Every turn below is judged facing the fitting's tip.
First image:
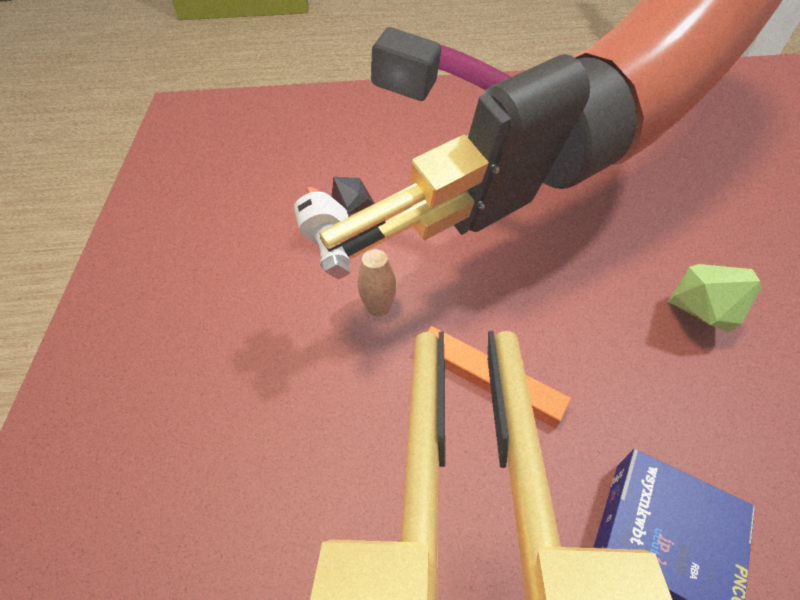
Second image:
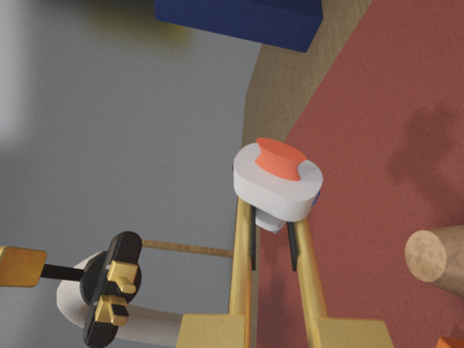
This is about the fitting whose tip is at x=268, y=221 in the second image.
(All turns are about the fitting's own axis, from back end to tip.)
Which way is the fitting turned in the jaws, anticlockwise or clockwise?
Anticlockwise
